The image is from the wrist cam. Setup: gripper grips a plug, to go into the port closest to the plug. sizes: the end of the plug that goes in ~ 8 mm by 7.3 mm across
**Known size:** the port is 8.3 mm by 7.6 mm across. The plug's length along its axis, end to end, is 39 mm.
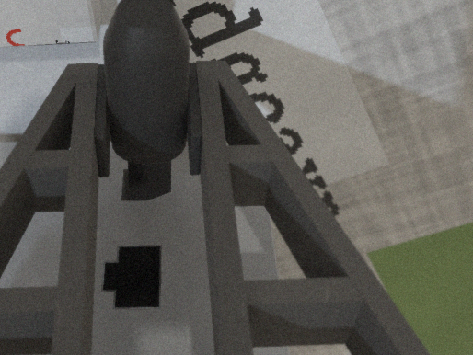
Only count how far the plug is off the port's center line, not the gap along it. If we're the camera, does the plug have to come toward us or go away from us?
away from us

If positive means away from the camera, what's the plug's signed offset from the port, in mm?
-4.5 mm

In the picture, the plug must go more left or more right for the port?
More left

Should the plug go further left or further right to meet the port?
left

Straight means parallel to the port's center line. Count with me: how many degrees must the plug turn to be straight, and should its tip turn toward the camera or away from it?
5 degrees, toward the camera.

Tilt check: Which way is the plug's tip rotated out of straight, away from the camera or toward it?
The tip is rotated 5° away from the camera.

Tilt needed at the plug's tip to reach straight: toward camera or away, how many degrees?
Toward, 5°
